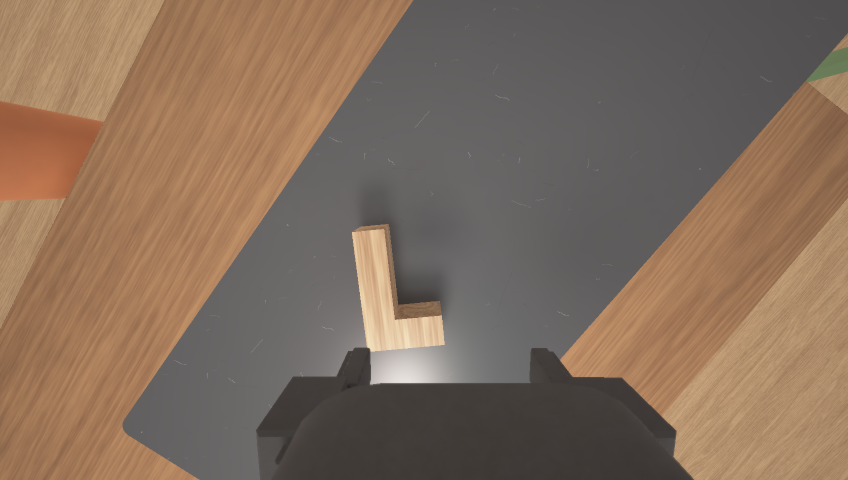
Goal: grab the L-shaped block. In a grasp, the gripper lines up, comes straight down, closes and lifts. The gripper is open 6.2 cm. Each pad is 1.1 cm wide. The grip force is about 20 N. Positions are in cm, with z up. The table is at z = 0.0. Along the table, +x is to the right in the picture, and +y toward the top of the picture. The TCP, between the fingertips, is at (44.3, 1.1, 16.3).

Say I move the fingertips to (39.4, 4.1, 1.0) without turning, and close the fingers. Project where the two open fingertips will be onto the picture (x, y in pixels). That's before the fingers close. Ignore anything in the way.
(339, 233) and (415, 233)

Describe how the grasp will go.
It's held firmly, and lifts cleanly.

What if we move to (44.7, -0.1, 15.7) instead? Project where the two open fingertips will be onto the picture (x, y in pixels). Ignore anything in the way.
(383, 382) and (533, 382)

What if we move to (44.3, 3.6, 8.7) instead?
(389, 260) and (493, 260)
